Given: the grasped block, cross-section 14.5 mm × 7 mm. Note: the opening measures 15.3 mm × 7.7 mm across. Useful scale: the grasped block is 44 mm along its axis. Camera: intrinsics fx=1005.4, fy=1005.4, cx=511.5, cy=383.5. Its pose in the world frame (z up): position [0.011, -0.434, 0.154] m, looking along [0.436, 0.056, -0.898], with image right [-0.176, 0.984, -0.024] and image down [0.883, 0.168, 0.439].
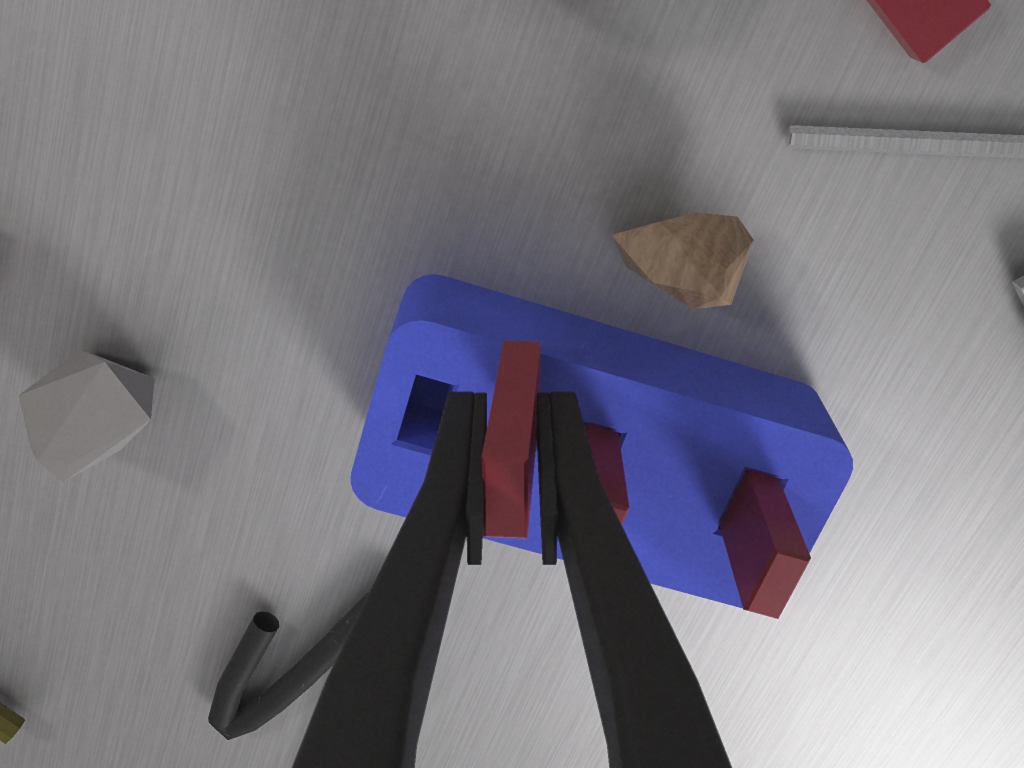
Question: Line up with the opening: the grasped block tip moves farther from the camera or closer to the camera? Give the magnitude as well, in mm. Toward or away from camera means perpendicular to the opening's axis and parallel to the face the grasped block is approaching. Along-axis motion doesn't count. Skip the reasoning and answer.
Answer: 12.3 mm farther

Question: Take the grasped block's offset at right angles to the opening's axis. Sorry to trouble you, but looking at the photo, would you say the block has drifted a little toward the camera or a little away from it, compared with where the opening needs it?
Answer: toward

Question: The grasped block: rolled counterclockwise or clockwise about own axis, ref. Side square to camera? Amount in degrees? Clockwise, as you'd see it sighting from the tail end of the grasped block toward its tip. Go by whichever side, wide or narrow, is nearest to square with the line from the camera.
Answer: 7 degrees counterclockwise

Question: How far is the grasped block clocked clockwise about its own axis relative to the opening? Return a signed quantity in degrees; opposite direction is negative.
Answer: -17

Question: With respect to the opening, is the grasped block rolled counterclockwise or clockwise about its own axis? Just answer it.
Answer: counterclockwise

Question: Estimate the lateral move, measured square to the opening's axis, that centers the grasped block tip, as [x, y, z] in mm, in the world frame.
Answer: [13.0, -17.2, 0.0]

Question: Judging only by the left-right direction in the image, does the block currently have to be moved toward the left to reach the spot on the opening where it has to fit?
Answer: Yes

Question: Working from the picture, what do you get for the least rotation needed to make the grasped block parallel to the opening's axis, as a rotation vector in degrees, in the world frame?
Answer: [-2, -1, 0]

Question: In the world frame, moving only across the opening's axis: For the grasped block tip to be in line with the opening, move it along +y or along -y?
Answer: -y

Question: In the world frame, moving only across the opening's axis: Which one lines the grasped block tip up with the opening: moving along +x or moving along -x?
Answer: +x

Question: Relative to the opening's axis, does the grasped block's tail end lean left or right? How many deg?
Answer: 2 degrees left

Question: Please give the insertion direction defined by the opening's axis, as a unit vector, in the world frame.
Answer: [0.00, 0.00, -1.00]

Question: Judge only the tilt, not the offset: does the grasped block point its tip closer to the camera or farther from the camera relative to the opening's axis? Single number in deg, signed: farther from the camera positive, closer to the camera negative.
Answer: -1

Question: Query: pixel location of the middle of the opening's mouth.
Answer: [424, 414]

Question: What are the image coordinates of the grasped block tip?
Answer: [522, 374]

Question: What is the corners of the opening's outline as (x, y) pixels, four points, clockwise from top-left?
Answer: [415, 376], [453, 387], [433, 452], [396, 441]

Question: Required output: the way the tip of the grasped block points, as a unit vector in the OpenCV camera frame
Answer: [0.07, -0.44, 0.89]

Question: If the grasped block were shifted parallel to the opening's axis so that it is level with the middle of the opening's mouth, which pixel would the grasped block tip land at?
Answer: [522, 371]
